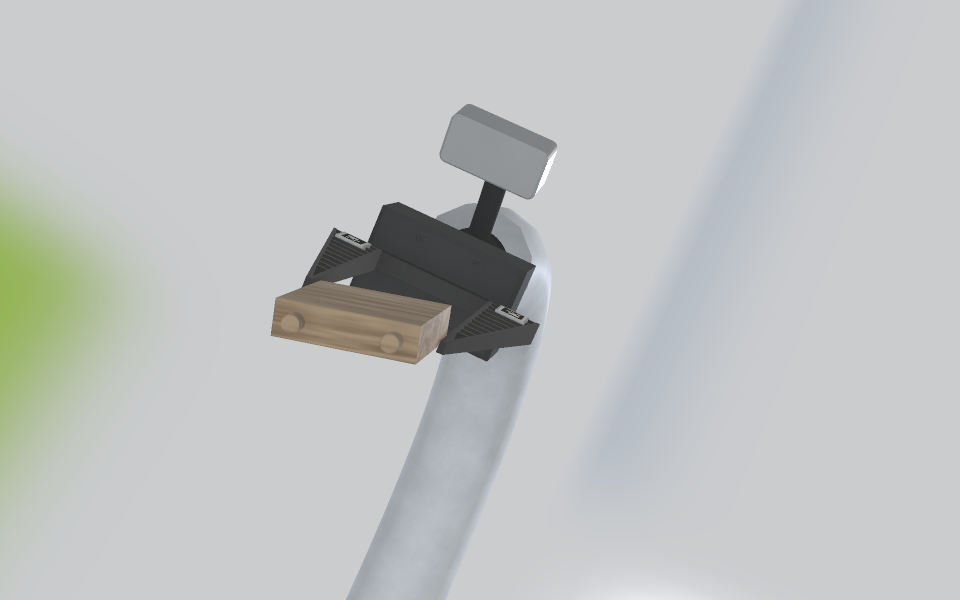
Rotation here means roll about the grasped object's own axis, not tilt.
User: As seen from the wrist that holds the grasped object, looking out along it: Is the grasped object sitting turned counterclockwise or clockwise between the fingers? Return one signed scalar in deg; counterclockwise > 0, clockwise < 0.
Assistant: -15
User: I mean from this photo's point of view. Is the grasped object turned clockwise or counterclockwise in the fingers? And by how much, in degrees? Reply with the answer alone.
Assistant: counterclockwise, 15°
